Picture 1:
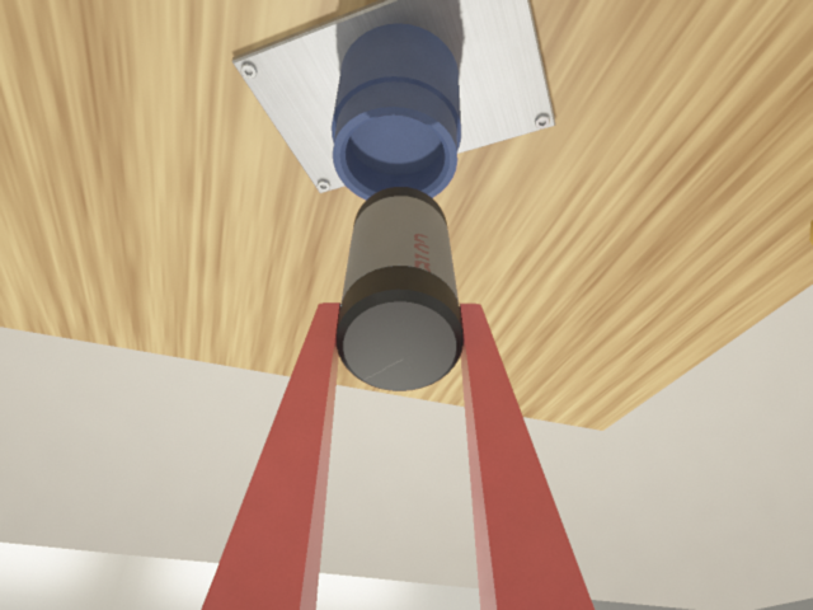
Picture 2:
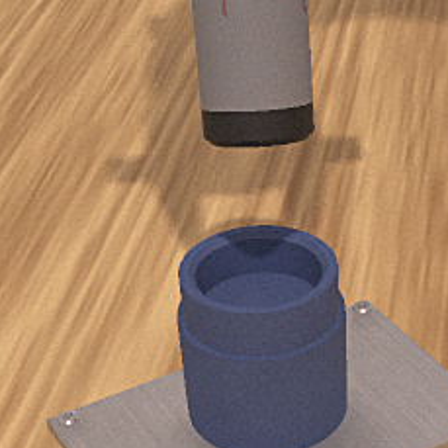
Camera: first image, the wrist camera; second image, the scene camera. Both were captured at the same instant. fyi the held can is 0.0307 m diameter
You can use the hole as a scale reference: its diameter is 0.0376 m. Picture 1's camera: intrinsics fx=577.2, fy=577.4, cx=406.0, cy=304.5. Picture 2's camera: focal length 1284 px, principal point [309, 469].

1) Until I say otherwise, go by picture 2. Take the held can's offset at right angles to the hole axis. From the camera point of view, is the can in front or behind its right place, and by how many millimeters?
Behind, 4.2 mm
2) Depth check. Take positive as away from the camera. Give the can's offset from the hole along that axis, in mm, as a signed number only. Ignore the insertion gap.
+4.2
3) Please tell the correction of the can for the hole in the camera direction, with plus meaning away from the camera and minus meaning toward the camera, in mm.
-4.2 mm
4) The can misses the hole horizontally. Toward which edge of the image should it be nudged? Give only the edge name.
left
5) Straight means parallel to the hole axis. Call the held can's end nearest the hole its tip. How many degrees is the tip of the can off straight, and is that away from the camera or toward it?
19.7°, toward the camera
